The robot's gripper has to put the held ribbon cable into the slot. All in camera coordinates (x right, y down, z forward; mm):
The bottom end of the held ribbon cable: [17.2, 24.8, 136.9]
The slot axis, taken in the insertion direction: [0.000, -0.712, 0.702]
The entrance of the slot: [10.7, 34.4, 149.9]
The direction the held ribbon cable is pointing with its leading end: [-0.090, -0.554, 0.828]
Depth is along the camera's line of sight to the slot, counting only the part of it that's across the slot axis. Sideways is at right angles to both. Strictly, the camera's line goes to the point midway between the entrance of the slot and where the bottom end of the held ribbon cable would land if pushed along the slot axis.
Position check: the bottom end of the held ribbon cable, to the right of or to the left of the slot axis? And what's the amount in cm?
right, 0.83 cm

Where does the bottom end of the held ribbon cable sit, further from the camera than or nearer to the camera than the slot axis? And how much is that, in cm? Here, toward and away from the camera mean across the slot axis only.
nearer, 1.52 cm

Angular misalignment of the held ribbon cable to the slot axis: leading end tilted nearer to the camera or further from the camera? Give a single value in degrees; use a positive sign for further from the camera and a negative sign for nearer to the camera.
11

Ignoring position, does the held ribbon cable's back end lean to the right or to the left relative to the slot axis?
right
